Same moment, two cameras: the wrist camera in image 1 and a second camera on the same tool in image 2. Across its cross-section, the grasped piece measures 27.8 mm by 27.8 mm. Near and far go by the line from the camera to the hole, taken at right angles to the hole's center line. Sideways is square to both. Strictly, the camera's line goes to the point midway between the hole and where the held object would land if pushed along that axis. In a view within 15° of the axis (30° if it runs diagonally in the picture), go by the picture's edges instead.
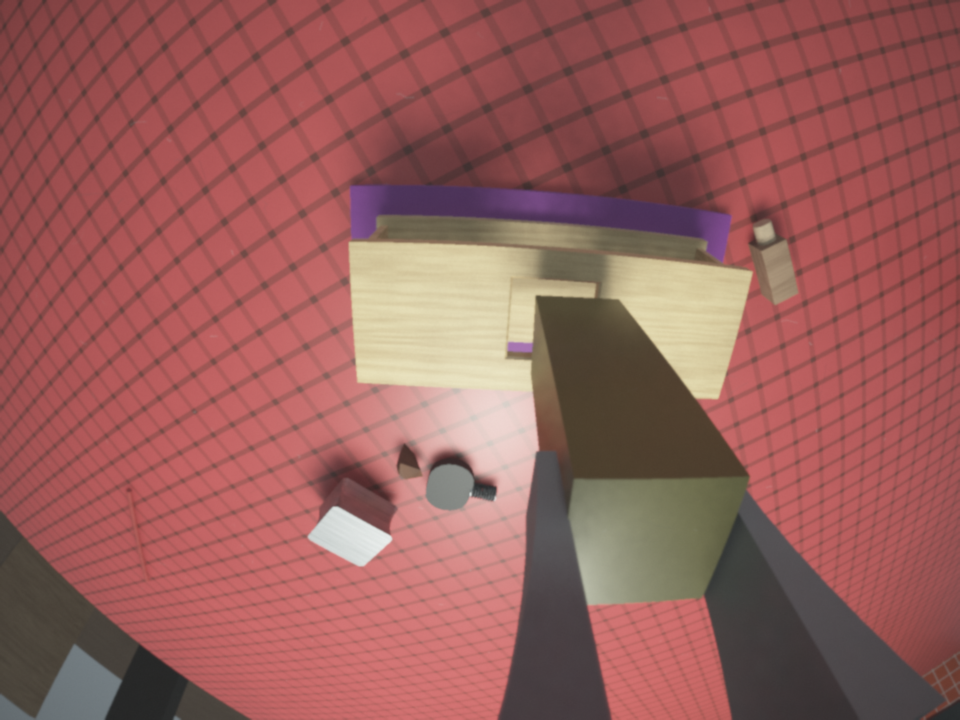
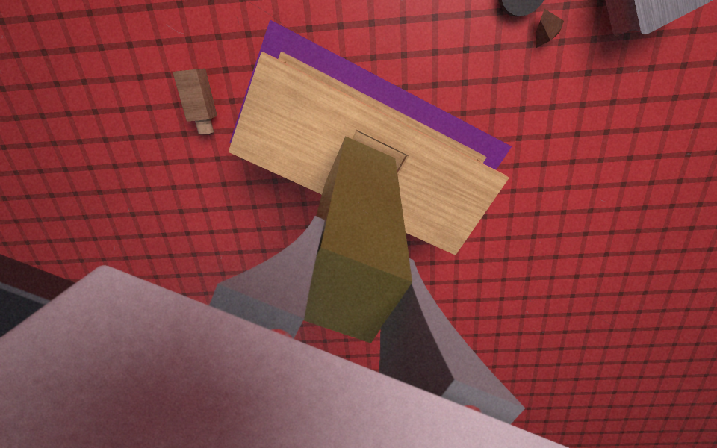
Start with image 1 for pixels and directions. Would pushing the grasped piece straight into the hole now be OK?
No. Tilt the grasped piece's rear end 5.4° away from the camera, pivoting on its tip. Move the grasped piece 5.5 mm left and 2.4 mm toward the camera. Then push it straight in.

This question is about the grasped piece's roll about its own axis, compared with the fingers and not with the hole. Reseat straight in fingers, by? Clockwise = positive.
+1.5°

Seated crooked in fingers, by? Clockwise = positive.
-1.5°

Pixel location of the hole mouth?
(552, 321)

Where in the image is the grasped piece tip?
(574, 337)

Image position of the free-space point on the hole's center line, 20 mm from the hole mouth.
(559, 346)

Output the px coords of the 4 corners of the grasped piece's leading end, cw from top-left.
(535, 295), (619, 299), (609, 376), (530, 373)

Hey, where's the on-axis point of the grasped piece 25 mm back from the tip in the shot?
(585, 366)

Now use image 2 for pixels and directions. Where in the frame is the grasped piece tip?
(359, 170)

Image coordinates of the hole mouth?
(369, 168)

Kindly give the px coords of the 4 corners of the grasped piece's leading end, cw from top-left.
(345, 136), (395, 158), (372, 201), (325, 182)

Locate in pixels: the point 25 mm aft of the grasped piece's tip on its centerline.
(357, 191)

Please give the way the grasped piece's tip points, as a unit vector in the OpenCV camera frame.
[0.04, -0.51, 0.86]

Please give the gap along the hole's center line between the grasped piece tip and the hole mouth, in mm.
12.2

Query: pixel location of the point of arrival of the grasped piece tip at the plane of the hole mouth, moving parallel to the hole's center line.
(360, 164)

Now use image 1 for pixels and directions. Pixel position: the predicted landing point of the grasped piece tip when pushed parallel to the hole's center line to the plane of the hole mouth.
(569, 322)

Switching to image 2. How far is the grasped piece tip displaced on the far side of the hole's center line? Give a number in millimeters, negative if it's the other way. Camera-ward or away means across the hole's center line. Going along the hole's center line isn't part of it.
-2.4
